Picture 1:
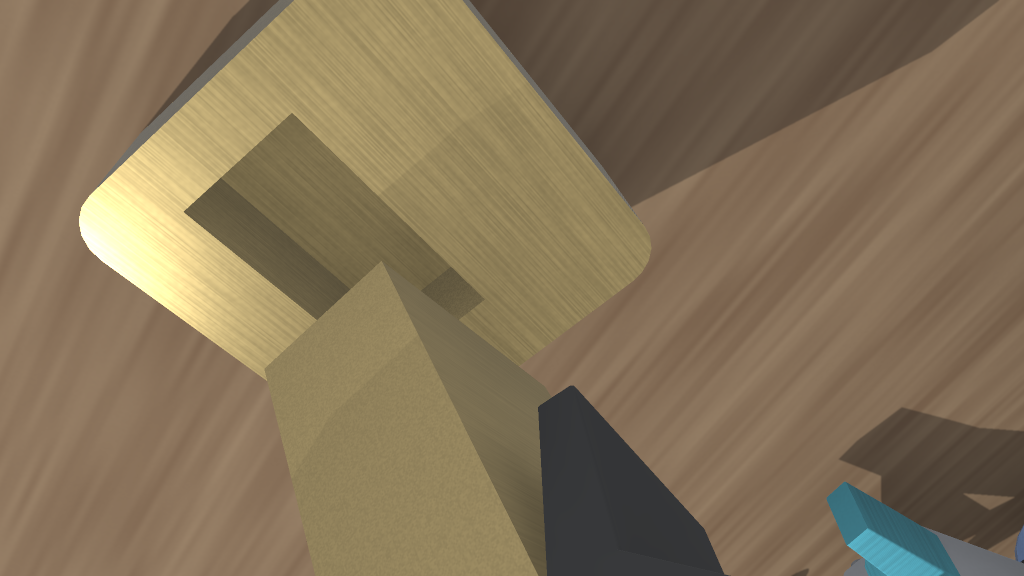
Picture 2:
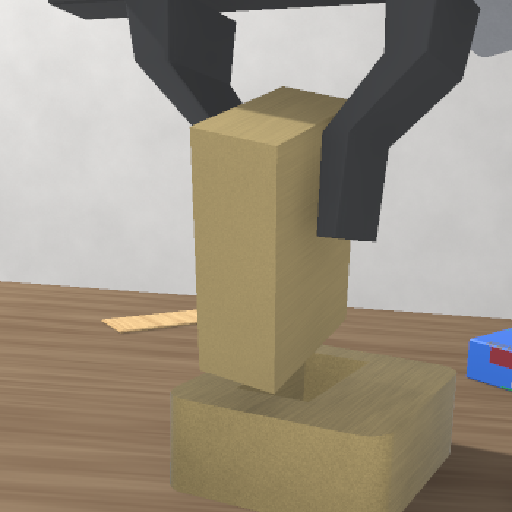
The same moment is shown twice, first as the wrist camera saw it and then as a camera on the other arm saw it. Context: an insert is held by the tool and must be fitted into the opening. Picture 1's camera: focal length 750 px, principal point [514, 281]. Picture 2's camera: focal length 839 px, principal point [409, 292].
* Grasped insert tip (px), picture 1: [420, 378]
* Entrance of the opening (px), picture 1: [344, 258]
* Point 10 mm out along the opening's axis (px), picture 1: [341, 294]
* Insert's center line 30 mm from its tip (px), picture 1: [506, 561]
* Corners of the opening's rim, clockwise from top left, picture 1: [183, 211], [292, 112], [484, 299], [386, 376]
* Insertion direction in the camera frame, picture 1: [-0.16, -0.50, 0.85]
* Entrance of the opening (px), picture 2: [306, 374]
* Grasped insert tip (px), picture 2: [277, 343]
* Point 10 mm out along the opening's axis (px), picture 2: [308, 338]
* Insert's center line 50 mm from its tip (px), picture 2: [279, 150]
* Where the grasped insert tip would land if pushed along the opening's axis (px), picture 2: [275, 390]
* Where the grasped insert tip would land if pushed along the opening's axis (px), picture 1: [416, 328]
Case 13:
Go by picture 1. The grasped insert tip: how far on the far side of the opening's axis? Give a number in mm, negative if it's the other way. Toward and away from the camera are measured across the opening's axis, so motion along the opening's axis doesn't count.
12
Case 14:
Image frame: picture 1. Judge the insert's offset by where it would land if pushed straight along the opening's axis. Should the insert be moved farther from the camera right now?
No
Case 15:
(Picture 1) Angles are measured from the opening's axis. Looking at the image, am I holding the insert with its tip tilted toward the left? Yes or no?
Yes
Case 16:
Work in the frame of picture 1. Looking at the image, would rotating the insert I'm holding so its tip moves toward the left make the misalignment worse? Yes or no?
Yes
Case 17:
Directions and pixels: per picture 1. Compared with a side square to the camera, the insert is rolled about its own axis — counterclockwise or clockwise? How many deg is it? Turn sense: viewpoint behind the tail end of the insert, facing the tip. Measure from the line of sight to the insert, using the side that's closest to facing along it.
Counterclockwise, 22.9 degrees
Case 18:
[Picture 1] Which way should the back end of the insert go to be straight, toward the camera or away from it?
Toward the camera, by 6.6°.
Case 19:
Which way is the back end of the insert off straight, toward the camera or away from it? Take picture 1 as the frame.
Away from the camera, by 6.6°.
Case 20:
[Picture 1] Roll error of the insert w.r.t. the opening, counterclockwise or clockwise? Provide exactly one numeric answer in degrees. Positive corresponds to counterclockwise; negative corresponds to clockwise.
-0.3
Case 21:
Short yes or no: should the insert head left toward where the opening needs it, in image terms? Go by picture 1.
Yes
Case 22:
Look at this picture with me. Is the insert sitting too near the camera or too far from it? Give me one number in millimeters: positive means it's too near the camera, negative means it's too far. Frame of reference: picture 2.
+14 mm
